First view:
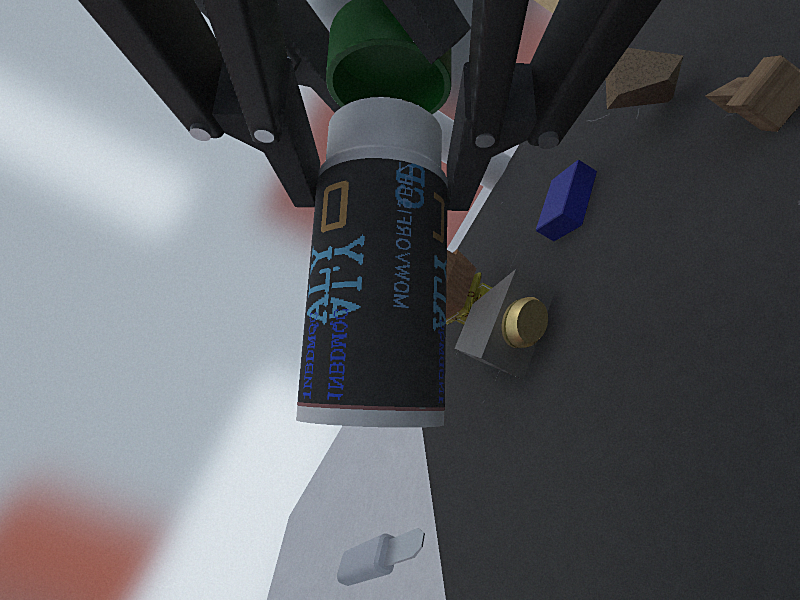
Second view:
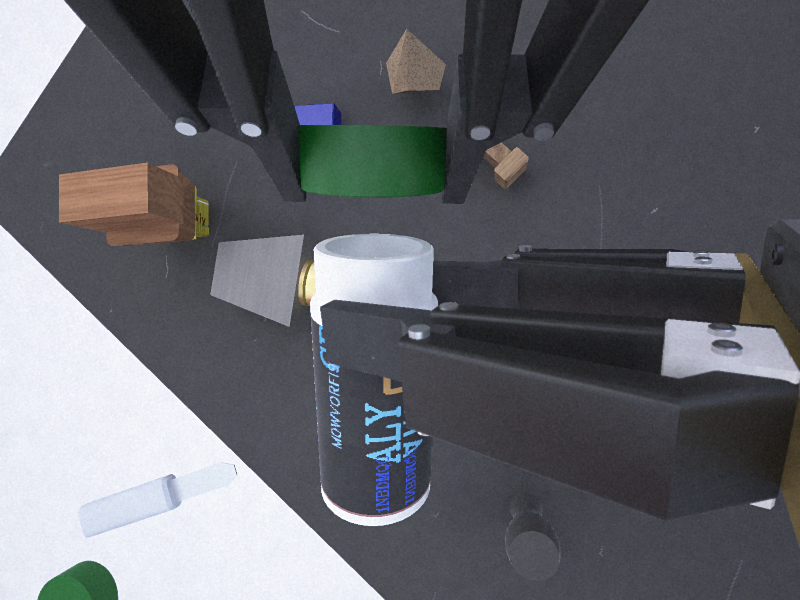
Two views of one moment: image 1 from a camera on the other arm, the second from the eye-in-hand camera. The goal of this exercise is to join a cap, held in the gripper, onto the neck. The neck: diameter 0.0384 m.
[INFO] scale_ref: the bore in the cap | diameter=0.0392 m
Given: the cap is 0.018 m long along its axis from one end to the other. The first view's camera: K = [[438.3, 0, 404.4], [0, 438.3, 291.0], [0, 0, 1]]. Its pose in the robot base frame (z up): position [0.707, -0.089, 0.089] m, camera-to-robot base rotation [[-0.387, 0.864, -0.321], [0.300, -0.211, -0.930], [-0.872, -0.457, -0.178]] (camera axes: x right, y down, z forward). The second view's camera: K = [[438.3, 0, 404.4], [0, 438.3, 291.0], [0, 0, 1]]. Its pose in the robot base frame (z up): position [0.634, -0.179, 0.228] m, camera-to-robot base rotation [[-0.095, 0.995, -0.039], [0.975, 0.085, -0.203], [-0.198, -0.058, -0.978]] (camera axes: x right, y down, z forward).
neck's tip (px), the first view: [385, 133]
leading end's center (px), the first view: [388, 88]
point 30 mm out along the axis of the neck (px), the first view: [389, 58]
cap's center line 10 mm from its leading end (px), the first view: [389, 63]
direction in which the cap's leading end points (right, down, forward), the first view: [-0.03, 0.97, -0.23]
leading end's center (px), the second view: [373, 188]
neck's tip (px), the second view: [374, 245]
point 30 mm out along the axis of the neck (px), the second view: [373, 147]
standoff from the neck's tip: 18 mm
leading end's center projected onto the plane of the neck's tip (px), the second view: [374, 245]
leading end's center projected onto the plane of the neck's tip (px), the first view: [386, 133]
